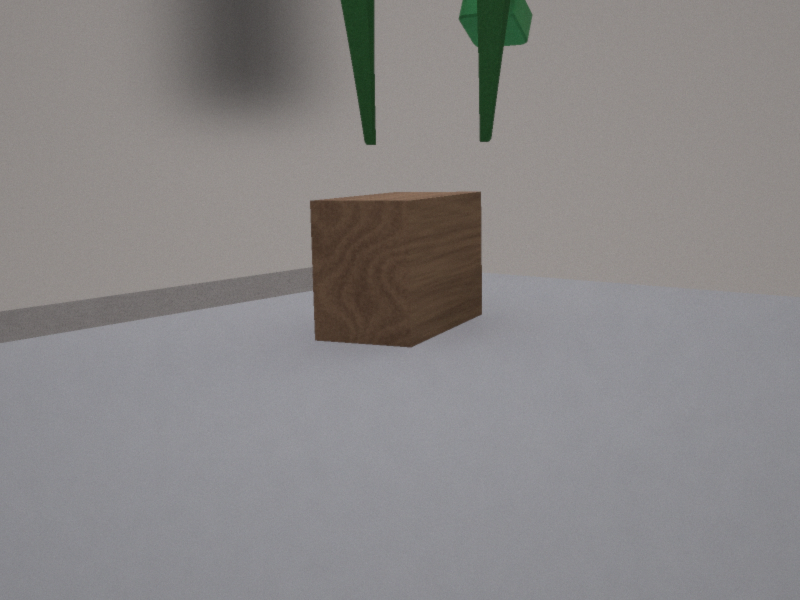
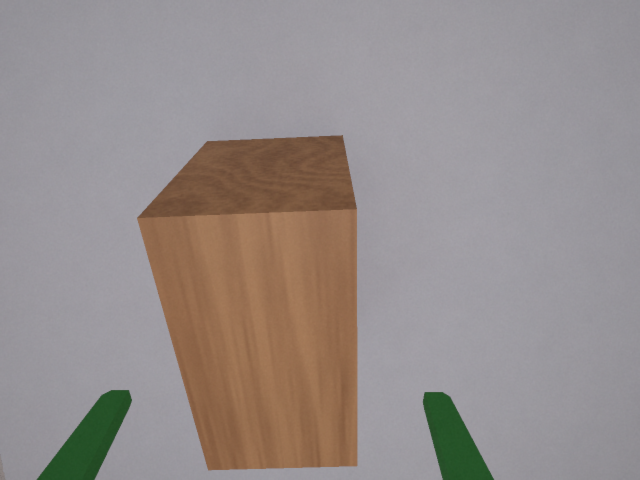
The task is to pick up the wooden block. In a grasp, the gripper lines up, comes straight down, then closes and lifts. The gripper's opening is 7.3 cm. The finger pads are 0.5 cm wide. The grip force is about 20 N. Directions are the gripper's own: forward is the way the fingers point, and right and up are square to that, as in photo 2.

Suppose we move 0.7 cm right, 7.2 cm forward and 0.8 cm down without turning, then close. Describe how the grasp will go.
A finger hits the wooden block on the way in.

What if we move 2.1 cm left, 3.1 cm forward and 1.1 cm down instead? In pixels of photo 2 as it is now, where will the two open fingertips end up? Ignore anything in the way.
(111, 342) and (334, 343)

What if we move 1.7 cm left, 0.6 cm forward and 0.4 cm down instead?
(79, 386) and (352, 387)

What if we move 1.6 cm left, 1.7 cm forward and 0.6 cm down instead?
(105, 361) and (354, 363)

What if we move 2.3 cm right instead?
(223, 395) and (516, 397)
